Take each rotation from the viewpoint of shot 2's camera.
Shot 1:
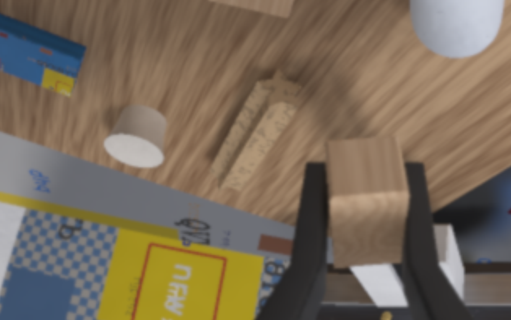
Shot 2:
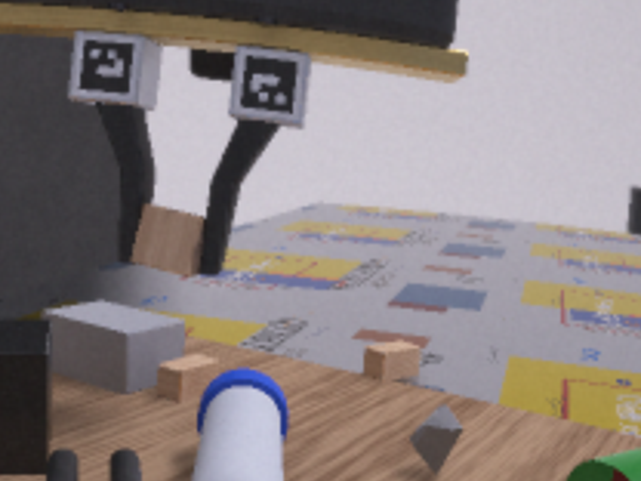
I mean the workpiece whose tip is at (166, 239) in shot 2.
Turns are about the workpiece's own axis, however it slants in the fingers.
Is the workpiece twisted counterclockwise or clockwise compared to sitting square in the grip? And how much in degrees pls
clockwise, 6.2°

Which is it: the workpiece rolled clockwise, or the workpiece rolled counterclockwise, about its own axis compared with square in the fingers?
clockwise

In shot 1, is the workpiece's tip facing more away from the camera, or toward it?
away
